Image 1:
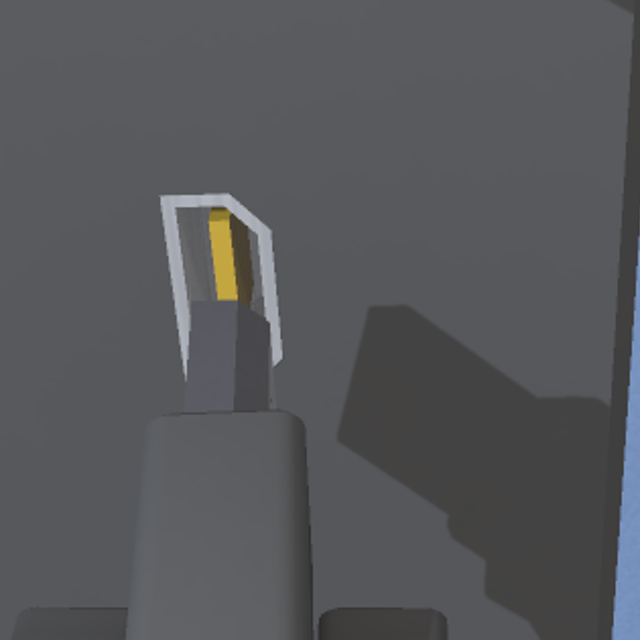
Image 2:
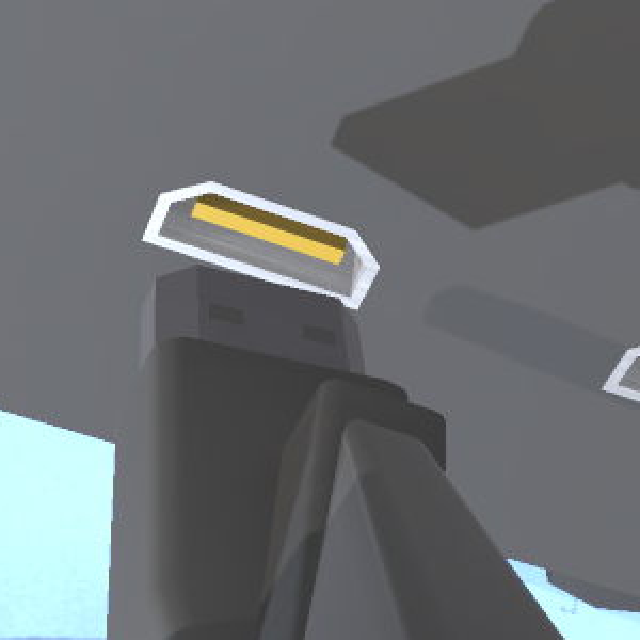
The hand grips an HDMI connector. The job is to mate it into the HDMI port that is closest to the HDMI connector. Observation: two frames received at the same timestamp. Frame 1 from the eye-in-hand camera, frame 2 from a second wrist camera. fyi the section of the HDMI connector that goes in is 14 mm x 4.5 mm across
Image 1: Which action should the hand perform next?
Swing the HDMI connector's rear end 5° left and 9° towards the camera, pivoting on its leading end. Twist it 2° counterclockwise, as seen from its rear end. Move the HDMI connector 1.5 mm left and 0.6 mm away from the camera. Then slide it straight in.
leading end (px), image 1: [237, 374]
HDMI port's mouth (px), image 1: [225, 296]
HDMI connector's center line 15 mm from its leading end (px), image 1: [230, 586]
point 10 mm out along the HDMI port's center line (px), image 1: [208, 395]
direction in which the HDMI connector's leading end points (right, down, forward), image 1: [-0.06, -0.65, 0.76]
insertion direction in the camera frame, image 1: [0.00, -0.52, 0.85]
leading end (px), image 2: [256, 304]
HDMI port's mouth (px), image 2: [267, 241]
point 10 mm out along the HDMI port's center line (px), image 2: [248, 339]
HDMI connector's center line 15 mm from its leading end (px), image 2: [269, 484]
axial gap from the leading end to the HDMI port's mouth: 8.4 mm
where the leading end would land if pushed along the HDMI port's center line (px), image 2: [271, 223]
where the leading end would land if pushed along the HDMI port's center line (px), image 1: [249, 293]
